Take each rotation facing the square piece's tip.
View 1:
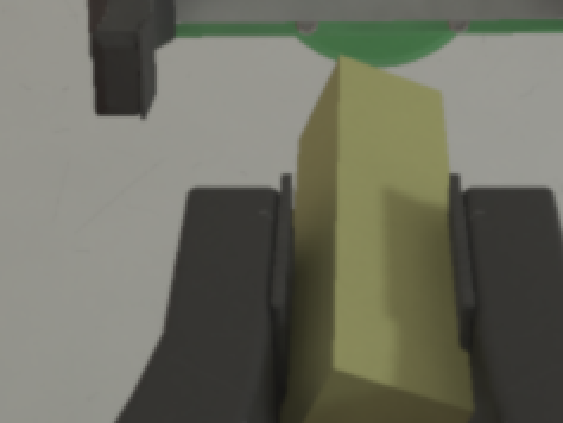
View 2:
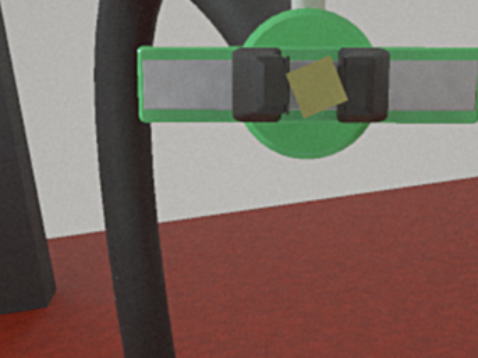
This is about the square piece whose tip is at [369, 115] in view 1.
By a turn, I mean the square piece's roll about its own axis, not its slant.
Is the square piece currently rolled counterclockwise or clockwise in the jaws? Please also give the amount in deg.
23° counterclockwise
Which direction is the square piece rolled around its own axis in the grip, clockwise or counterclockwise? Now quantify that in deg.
23° counterclockwise
